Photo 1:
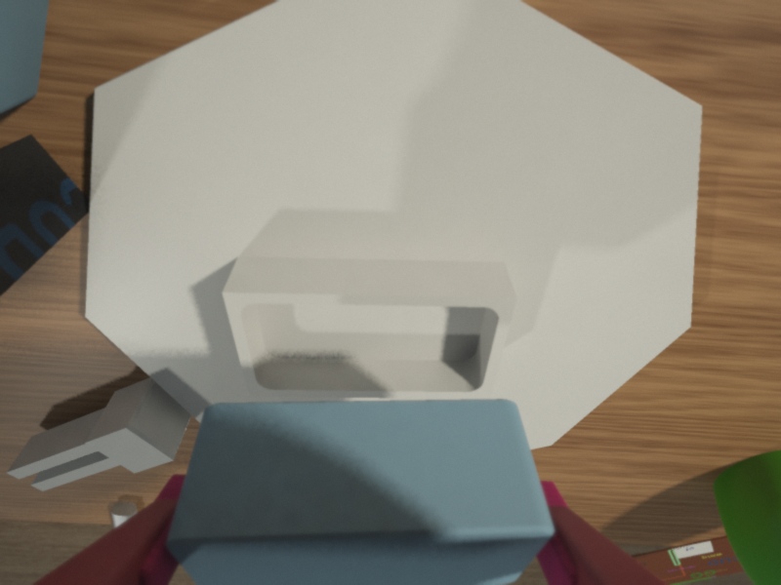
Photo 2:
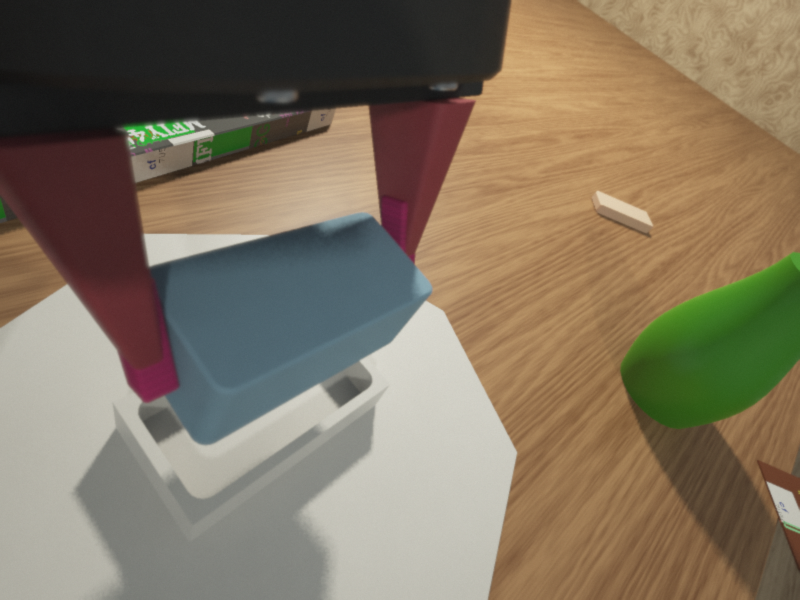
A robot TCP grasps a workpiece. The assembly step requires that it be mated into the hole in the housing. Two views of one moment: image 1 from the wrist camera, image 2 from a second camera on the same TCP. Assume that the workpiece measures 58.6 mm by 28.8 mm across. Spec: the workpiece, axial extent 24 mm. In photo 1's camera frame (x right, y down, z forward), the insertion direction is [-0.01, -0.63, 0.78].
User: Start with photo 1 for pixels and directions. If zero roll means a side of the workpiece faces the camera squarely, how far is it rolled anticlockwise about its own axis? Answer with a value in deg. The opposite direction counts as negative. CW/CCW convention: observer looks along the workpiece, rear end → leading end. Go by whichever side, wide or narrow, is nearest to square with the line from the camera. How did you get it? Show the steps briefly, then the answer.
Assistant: Across its leading end, its midline runs from (220, 441) to (500, 435)
Square to the camera, that would run from (221, 442) to (500, 434)
So it's rolled about 1° clockwise
Answer: -1
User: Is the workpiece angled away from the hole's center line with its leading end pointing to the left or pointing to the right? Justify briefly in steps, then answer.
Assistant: Leading end at (363, 438)
20 mm back along its center line: (364, 544)
If it were straight, that would be at (359, 541)
The difference has a component of 5.4 px to the right
At about 5.82 px/mm, that's 5.4 / 5.82 = 0.9 mm
Its rear end leans asin(0.9 / 20) = 3° that way, so its leading end points to the left
Answer: left
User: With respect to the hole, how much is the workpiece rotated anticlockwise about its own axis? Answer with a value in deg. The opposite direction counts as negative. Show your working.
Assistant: Across its leading end, its midline runs from (220, 441) to (500, 435)
Matched to the hole, that would run from (221, 443) to (501, 434)
So it's rolled about 1° clockwise
Answer: -1
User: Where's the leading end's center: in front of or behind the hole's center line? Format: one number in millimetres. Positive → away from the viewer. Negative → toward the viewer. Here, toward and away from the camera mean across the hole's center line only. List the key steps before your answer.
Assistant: Photo 1: leading end at (363, 438), hole at (370, 351)
Photo 2: leading end at (282, 339), hole at (269, 392)
Let g be the gap along the axis, d the offset away from photo 1's camera, and s the offset to the right in photo 1
s ≈ -0.8 mm
In photo 1 it looks 17.8 mm out along the axis: 0.72 g + 0.69 d = 17.8
In photo 2 it looks 12.8 mm out along the axis: 0.5 g - 0.55 d + 0.67 s = 12.8
Solving: g = 25.6 mm, d = -0.9 mm
Answer: -0.9
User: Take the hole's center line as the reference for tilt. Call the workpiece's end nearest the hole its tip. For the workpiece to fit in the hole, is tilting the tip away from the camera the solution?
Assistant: Yes
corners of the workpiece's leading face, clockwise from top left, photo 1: (205, 403), (516, 398), (487, 466), (233, 472)
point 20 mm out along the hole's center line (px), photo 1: (368, 419)
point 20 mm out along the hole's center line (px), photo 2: (283, 353)
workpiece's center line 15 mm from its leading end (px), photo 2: (300, 304)
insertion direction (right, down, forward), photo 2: [-0.37, 0.63, 0.69]
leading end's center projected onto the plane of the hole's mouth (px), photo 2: (265, 390)
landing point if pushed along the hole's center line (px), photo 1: (367, 348)
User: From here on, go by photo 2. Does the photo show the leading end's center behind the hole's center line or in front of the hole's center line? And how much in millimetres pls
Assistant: 0.0 mm
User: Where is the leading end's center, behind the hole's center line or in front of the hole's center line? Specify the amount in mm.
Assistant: 0.0 mm
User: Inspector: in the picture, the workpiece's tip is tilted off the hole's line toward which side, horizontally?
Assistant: Left
